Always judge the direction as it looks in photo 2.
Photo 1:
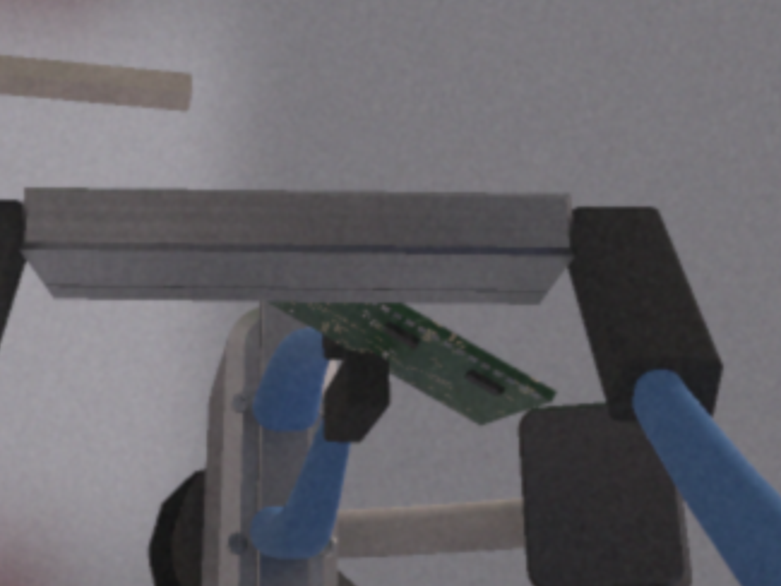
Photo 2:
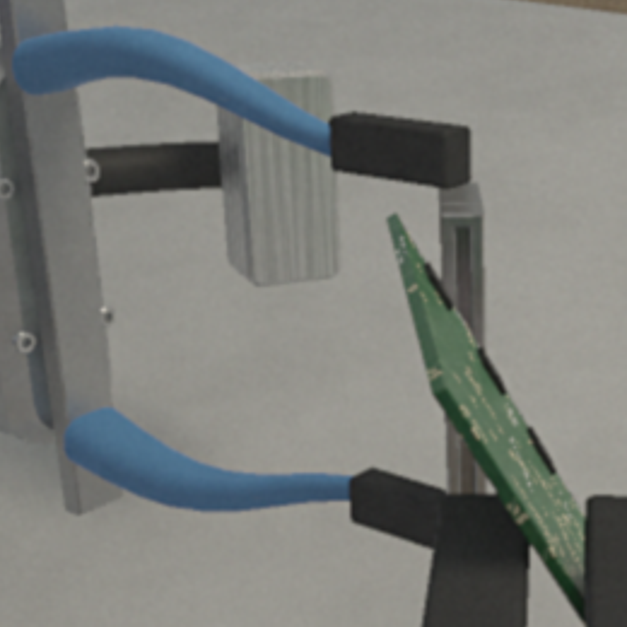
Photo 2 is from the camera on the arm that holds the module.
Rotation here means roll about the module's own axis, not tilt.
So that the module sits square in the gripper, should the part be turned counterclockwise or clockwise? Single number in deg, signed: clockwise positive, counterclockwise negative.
29
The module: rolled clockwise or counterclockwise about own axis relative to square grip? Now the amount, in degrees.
29 degrees counterclockwise
